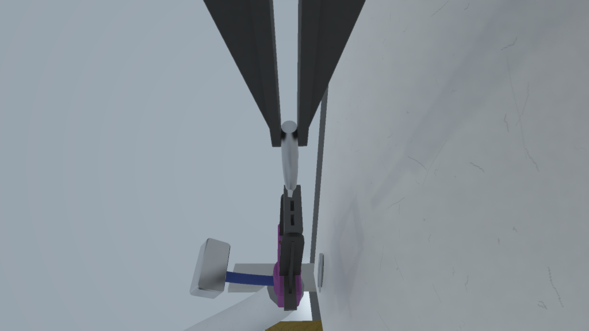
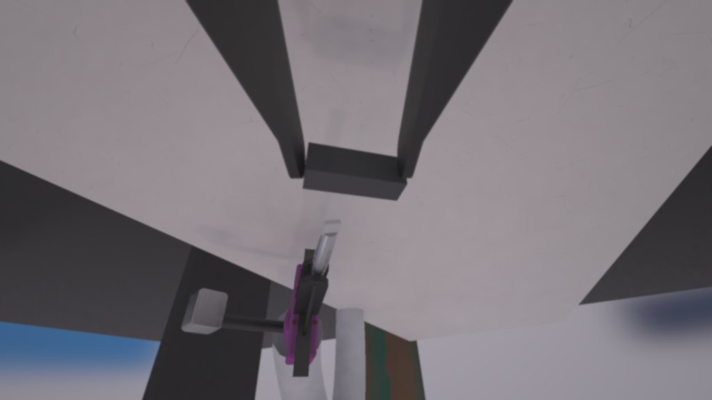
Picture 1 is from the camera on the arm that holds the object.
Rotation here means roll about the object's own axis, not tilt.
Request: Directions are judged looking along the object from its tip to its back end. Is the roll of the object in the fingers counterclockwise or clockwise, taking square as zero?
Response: Counterclockwise
